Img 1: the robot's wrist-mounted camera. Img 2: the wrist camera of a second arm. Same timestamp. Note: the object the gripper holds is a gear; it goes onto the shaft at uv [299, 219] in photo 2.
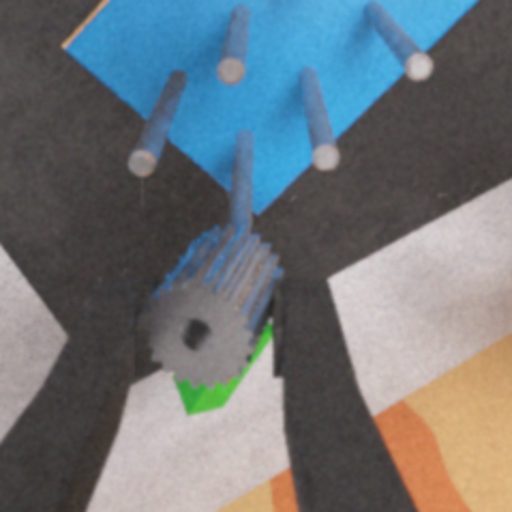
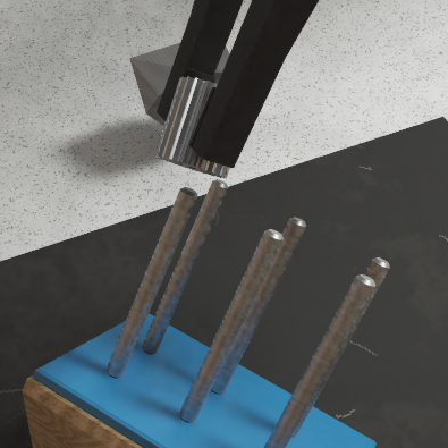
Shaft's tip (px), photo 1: (230, 73)
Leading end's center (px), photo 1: (234, 272)
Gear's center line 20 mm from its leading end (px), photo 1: (197, 333)
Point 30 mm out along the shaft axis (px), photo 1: (221, 129)
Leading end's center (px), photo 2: (190, 167)
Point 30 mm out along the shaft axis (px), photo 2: (348, 119)
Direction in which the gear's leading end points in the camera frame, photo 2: [-0.30, 0.94, 0.15]
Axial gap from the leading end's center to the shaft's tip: 5.7 mm
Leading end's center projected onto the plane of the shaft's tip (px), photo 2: (182, 187)
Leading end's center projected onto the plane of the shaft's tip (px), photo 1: (235, 256)

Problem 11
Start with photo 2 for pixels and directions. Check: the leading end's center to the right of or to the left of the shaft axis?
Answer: Left

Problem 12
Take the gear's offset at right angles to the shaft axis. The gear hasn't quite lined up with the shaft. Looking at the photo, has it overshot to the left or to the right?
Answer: It has overshot to the left.

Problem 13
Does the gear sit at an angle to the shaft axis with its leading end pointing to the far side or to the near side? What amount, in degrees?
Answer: Near side, 14°

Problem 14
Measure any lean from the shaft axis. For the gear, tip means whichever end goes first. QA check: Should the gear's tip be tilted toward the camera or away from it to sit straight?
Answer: The tip should be tilted 14° away from the camera.

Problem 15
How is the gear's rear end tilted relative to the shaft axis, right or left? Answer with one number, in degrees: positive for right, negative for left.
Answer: -6

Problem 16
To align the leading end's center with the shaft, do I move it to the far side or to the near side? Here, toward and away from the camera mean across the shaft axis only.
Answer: Far side

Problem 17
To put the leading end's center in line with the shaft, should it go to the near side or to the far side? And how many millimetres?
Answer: Far side, 19.7 mm
